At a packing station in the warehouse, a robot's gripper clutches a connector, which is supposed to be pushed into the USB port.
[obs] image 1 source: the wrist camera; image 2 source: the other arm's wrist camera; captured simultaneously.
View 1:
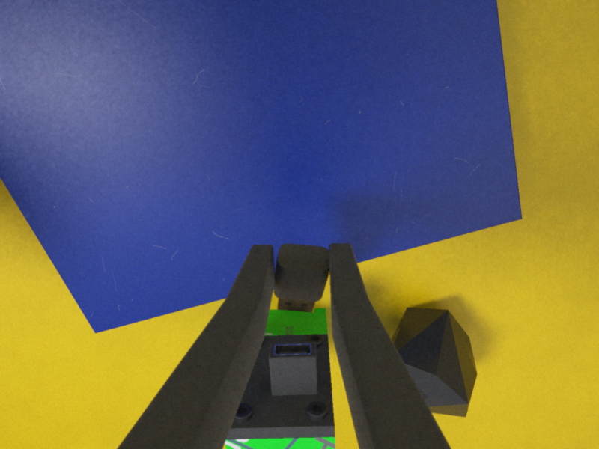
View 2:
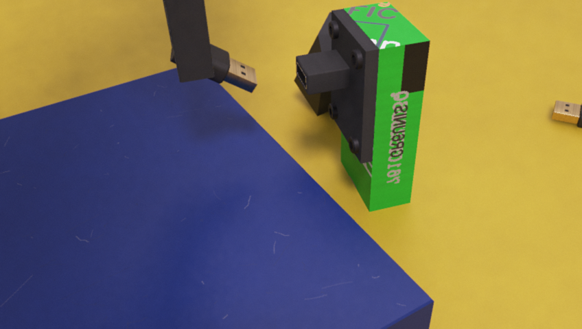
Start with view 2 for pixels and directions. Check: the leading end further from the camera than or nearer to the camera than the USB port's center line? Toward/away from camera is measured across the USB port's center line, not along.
Further
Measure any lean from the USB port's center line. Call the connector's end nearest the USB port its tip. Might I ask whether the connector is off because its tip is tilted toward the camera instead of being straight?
No
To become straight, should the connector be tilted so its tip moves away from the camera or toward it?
It should be tilted so its tip moves toward the camera.
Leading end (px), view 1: x=295, y=304
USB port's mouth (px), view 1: x=292, y=349
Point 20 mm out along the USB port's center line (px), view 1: x=289, y=300
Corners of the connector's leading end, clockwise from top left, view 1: x=277, y=297, x=313, y=300, x=313, y=312, x=276, y=309
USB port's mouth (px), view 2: x=301, y=75
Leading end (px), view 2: x=253, y=81
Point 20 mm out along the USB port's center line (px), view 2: x=249, y=84
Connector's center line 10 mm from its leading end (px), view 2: x=229, y=70
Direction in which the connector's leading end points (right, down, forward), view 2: [0.85, 0.34, 0.40]
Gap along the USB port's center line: 18 mm
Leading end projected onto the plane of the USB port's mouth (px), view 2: x=300, y=73
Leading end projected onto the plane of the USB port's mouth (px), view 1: x=297, y=349
